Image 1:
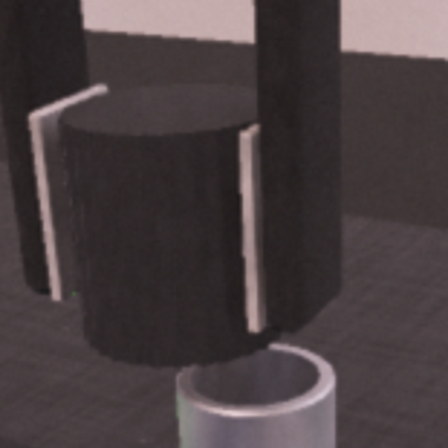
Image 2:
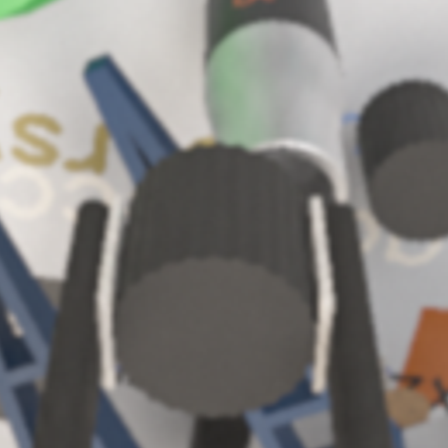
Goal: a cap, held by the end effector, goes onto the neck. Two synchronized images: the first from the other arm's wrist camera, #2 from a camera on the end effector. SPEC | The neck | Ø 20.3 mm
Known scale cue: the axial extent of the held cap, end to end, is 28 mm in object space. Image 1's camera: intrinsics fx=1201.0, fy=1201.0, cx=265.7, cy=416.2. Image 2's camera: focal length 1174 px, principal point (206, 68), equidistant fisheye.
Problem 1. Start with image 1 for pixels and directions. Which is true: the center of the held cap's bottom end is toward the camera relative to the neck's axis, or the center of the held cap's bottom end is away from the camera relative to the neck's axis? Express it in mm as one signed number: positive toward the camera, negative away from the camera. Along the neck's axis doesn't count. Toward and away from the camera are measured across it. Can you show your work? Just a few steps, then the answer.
Image 1: leading end at (187, 325), neck at (255, 375)
Image 2: leading end at (217, 220), neck at (281, 201)
Let g be the gap along the axis, d the offset away from image 1's camera, and s the offset to the right in image 1
s ≈ -8.3 mm
In image 1 it looks 6.9 mm out along the axis: 0.9 g + 0.44 d + 0.01 s = 6.9
In image 2 it looks 2.1 mm out along the axis: 0.56 g - 0.77 d - 0.32 s = 2.1
Solving: g = 5.5 mm, d = 4.7 mm
Answer: -4.7
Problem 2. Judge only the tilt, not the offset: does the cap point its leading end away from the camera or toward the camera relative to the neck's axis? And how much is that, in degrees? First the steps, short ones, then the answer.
If it were straight, the cap would be seen about 66° from end-on
It's seen about 67° from end-on
Its tail end leans 67 - 66 = 1° away from the camera, so its leading end points toward the camera
Answer: Toward, 1°
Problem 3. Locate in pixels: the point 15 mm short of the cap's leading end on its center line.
(178, 212)
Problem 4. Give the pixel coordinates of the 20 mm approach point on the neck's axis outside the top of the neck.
(248, 225)
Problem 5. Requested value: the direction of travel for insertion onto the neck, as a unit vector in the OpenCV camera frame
[0.04, 0.88, 0.47]
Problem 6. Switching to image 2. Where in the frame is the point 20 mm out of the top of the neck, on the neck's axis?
(287, 282)
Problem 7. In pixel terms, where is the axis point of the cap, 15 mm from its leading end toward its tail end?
(215, 281)
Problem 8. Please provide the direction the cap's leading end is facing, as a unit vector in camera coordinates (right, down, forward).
[0.03, -0.44, 0.90]
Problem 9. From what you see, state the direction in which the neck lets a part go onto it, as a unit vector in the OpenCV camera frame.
[0.01, -0.46, 0.89]
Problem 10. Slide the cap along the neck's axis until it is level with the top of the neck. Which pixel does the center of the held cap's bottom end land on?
(217, 199)
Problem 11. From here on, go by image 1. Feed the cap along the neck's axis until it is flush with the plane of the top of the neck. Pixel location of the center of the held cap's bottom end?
(189, 363)
